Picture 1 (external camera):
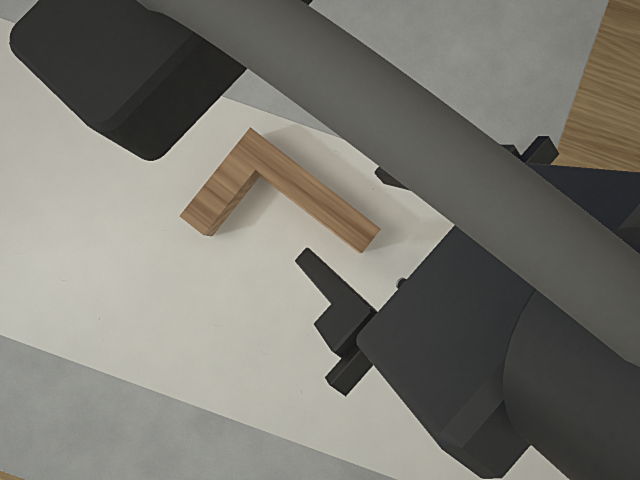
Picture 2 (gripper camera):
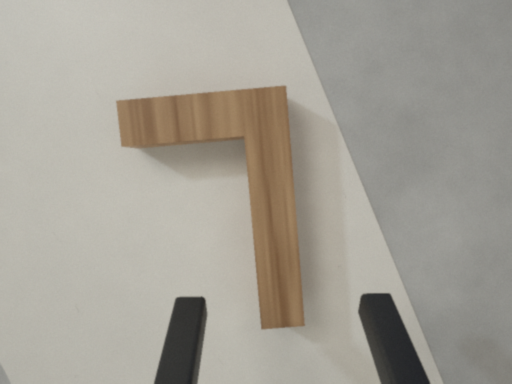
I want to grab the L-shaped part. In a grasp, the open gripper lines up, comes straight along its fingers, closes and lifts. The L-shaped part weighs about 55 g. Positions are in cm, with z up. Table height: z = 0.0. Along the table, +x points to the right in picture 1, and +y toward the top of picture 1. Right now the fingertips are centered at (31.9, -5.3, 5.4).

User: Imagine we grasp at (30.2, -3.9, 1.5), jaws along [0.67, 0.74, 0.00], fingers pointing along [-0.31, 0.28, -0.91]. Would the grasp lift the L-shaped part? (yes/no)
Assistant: yes
